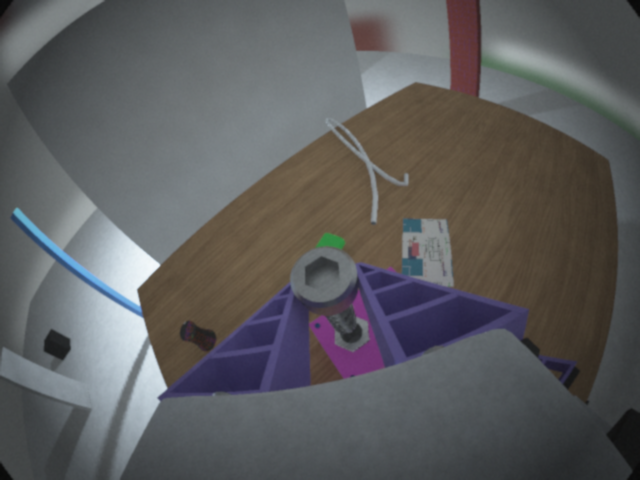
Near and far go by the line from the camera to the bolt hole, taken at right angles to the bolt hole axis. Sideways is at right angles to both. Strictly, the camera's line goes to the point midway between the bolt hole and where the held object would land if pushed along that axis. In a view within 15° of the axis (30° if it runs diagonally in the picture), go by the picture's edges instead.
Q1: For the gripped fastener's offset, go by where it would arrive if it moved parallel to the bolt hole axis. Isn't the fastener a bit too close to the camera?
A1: No
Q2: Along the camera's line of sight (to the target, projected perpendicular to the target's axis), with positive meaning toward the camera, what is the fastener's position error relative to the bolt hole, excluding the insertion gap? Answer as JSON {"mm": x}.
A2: {"mm": -1.5}
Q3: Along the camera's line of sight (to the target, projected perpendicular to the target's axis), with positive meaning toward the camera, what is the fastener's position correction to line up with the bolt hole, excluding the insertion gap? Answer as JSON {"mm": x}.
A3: {"mm": 1.5}
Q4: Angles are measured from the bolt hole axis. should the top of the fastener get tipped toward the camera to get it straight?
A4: no
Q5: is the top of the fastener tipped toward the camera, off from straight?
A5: yes
